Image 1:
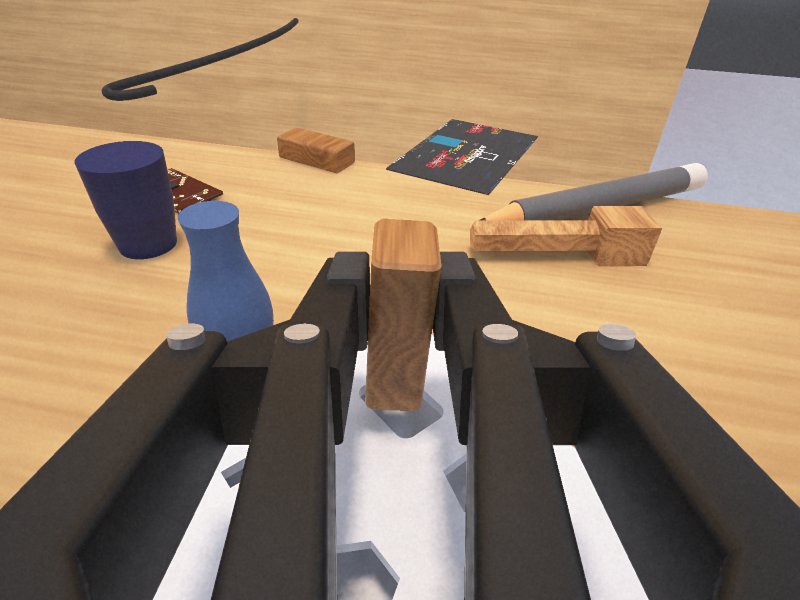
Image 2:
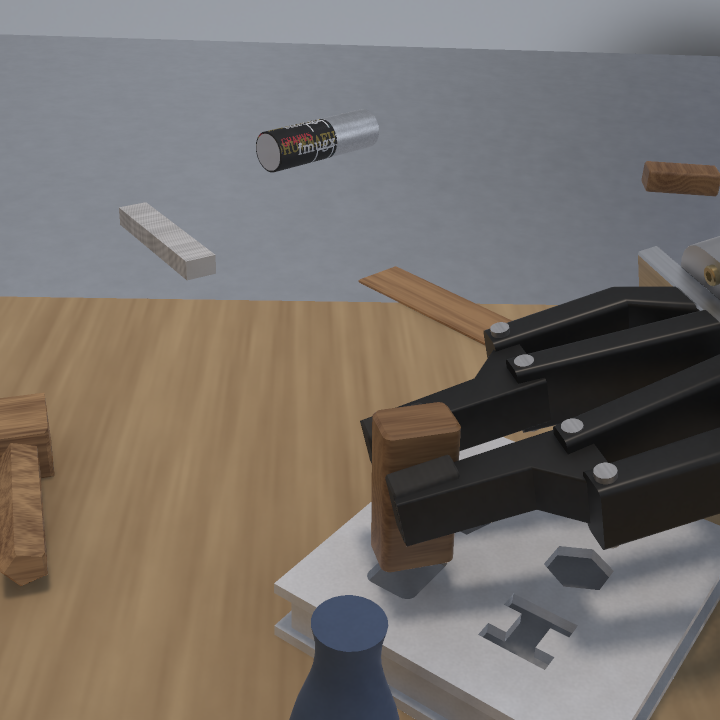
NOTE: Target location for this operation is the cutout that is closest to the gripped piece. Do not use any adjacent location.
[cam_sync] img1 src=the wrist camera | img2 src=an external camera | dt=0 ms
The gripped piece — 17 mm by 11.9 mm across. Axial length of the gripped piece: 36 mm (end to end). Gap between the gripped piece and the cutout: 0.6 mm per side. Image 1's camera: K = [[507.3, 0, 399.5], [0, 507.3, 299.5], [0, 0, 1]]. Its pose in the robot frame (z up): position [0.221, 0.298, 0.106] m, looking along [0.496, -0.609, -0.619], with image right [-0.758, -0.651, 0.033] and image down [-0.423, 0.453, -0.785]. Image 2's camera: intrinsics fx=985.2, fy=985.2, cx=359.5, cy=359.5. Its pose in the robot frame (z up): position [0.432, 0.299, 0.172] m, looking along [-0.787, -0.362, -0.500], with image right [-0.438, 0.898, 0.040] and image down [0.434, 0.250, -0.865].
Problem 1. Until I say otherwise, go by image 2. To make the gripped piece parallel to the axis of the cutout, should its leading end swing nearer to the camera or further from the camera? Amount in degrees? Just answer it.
1° further
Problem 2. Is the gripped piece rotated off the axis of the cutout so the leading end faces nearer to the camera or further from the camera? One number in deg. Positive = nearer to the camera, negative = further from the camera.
1
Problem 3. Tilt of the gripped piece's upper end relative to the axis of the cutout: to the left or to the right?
Left
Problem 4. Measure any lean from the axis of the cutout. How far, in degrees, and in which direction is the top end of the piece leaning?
2° to the left
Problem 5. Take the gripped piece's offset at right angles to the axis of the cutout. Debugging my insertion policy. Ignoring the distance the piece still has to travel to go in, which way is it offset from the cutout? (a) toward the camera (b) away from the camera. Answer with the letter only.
a
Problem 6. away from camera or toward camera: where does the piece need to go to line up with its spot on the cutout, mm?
away from camera, 1.7 mm
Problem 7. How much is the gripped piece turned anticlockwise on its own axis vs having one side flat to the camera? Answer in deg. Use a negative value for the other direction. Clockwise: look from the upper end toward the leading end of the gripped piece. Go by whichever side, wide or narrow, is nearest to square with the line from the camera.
19
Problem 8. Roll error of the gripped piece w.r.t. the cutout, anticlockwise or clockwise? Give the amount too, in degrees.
39° clockwise
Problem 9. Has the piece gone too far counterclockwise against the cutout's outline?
No
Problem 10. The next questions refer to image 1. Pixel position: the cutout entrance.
(400, 401)
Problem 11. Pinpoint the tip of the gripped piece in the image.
(393, 383)
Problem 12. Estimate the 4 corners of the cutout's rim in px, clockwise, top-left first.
(354, 391), (397, 366), (448, 412), (404, 442)
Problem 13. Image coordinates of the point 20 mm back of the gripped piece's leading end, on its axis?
(400, 311)
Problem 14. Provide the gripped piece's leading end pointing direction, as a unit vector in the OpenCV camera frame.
[-0.07, 0.80, 0.60]
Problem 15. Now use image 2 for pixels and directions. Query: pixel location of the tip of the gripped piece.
(411, 553)
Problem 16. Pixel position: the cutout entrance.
(407, 568)
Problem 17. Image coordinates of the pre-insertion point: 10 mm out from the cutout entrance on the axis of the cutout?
(410, 535)
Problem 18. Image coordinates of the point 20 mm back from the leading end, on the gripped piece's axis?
(414, 481)
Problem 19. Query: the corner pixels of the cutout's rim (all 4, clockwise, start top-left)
(362, 577), (406, 537), (451, 559), (409, 602)
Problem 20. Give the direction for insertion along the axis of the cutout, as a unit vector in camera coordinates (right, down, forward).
[-0.04, 0.87, 0.50]
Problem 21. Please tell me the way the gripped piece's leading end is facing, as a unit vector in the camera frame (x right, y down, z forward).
[0.00, 0.88, 0.47]
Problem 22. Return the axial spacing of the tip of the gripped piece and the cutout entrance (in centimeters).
0.61
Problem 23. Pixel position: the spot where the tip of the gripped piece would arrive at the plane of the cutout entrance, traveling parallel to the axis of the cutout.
(409, 573)
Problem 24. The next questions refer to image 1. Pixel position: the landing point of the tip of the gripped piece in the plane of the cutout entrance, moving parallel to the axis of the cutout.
(392, 401)
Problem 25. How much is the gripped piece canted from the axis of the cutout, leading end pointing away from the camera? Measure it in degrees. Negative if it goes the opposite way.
-2
